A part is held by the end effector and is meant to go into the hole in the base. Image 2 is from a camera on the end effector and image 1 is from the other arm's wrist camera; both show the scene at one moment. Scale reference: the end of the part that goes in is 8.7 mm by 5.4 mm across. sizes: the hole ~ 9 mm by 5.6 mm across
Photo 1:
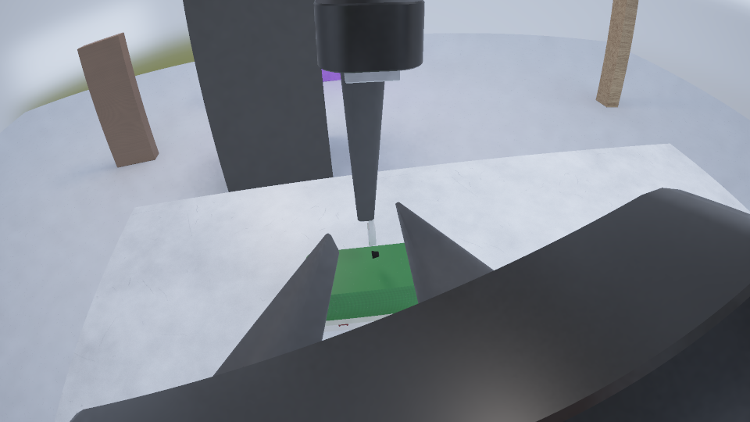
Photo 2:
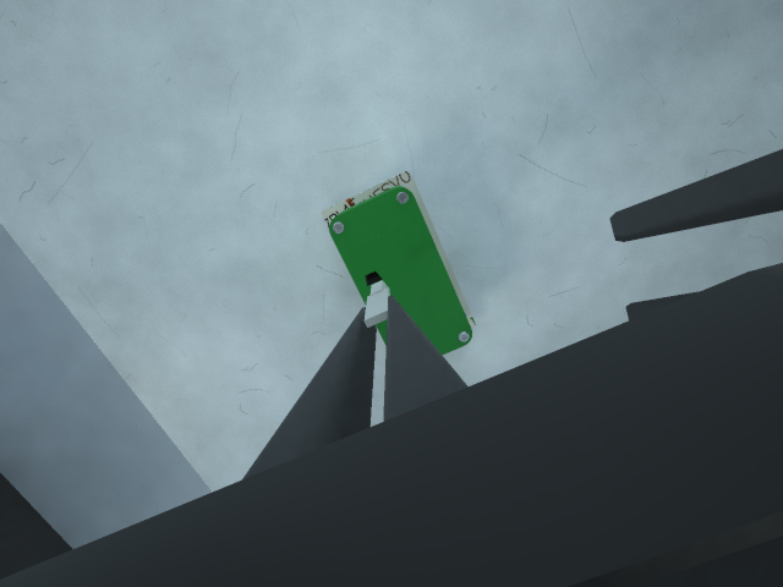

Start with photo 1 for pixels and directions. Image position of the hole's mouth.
(375, 254)
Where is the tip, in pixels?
(372, 242)
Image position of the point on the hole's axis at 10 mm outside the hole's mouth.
(374, 245)
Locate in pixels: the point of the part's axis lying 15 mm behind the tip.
(371, 227)
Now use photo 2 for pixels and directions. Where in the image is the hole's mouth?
(372, 278)
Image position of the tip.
(379, 287)
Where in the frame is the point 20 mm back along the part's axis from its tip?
(378, 299)
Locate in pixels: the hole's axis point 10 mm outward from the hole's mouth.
(372, 282)
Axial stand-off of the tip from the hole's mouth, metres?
0.015 m
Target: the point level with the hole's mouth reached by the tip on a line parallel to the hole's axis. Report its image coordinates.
(379, 279)
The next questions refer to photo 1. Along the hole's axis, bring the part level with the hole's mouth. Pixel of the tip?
(373, 257)
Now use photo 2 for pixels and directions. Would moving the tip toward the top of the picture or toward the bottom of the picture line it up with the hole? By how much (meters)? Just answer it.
0.001 m up
